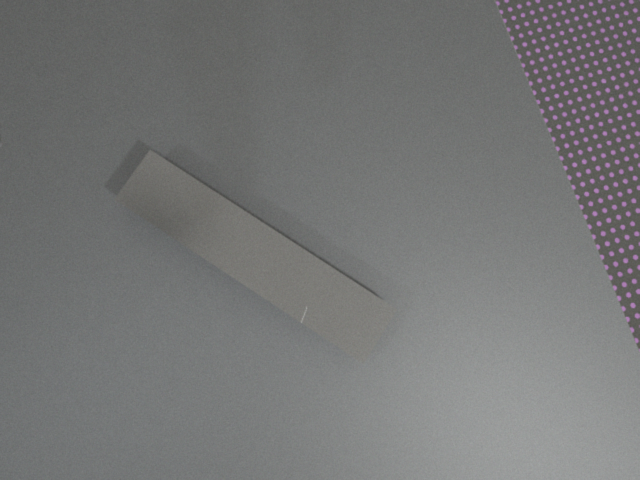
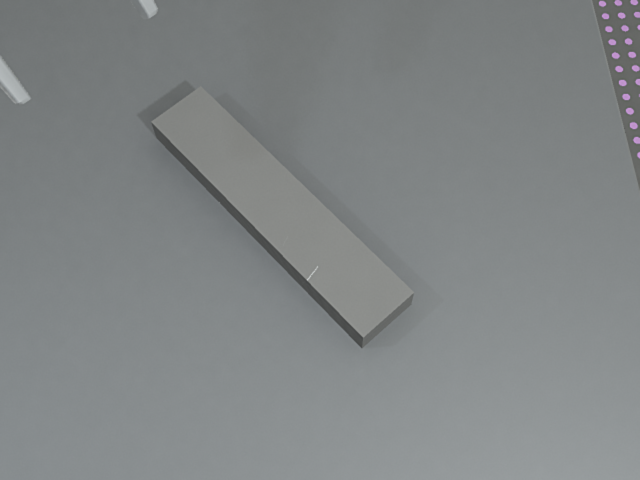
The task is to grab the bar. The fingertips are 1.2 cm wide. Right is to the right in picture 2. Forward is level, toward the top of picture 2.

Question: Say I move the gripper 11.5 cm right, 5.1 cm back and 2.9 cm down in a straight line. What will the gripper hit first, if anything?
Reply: Nothing
